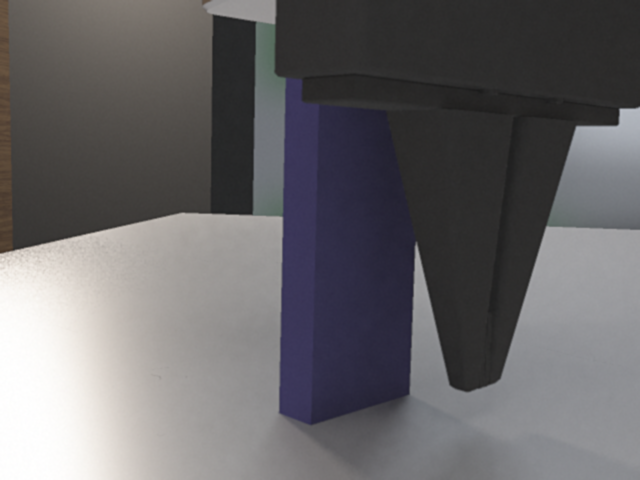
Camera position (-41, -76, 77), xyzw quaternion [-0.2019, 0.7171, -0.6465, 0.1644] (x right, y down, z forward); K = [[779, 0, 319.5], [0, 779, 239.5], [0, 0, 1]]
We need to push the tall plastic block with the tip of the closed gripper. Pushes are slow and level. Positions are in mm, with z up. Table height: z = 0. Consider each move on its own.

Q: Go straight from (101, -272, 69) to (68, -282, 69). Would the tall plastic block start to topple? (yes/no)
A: yes

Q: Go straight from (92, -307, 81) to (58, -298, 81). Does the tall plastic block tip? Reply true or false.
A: true
